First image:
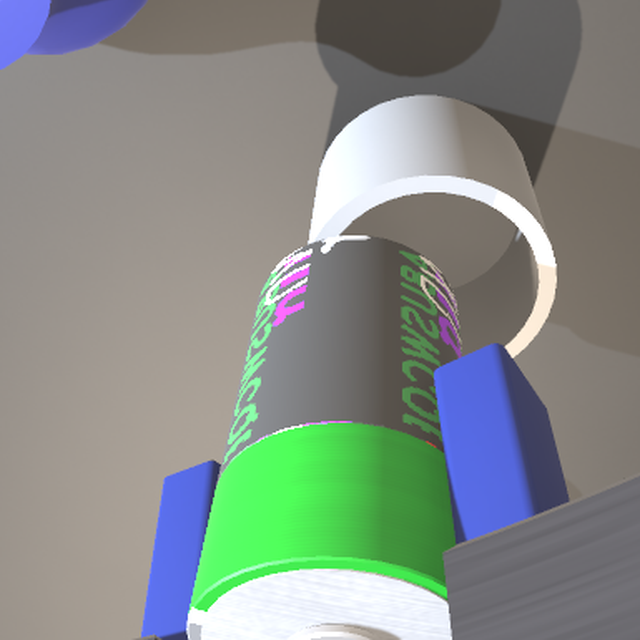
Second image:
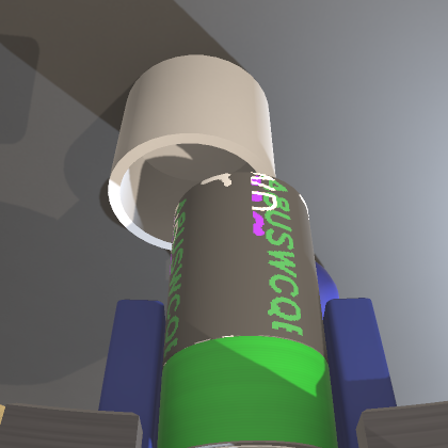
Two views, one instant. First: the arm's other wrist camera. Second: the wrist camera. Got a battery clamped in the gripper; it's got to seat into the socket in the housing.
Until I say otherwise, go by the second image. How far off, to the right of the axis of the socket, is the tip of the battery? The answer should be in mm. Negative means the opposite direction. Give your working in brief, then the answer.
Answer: Tip at [241, 219], socket at [192, 199]
Gap along the axis ≈ 3.2 mm
Pushed straight in, it lands at [241, 207]
Its miss has a component of 48.9 px right
Scale that way ≈ 5.09 px/mm
Offset = 48.9 / 5.09 = 9.6 mm
So: +9.6
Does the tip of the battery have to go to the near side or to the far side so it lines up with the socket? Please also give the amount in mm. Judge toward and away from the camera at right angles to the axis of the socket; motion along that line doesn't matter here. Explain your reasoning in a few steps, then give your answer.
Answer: The second image: tip at [241, 219], socket at [192, 199]
The first image: tip at [357, 320], socket at [430, 289]
Let g be the gap along the axis, d the offset away from the second image's camera, and s the offset to the right in the second image
s ≈ 9.6 mm
In the second image it looks 3.4 mm out along the axis: 0.71 g + 0.7 d - 0.04 s = 3.4
In the first image it looks 3.3 mm out along the axis: 0.56 g - 0.76 d + 0.33 s = 3.3
Solving: g = 3.2 mm, d = 2.2 mm
So: near side, 2.2 mm
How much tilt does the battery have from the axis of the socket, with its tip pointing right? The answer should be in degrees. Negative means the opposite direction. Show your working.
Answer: Tip at [241, 219]
30 mm back along its center line: [245, 355]
If it were straight, that would be at [245, 355]
The difference has a component of 0.0 px left
At about 6.25 px/mm, that's 0.0 / 6.25 = 0.0 mm
Its tail end leans asin(0.0 / 30) = 0° that way
So: 0
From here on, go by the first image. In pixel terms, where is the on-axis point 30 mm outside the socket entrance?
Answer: [440, 449]
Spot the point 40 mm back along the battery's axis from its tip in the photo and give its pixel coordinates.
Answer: [342, 564]
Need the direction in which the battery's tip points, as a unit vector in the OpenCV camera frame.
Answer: [0.07, -0.41, 0.91]
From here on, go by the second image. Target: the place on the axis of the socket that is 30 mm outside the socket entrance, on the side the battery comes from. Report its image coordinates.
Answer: [185, 331]
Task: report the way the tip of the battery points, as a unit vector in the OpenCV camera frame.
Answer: [0.00, -0.62, 0.78]
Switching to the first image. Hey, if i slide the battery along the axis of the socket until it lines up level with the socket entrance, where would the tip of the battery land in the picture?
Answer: [357, 305]
